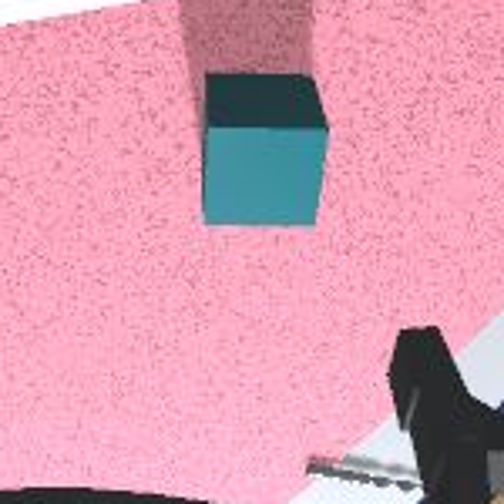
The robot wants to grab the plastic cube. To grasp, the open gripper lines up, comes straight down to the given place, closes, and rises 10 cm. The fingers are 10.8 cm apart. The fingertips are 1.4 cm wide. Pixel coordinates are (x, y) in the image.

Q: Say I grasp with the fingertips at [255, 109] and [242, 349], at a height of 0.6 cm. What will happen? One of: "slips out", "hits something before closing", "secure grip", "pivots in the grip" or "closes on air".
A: hits something before closing
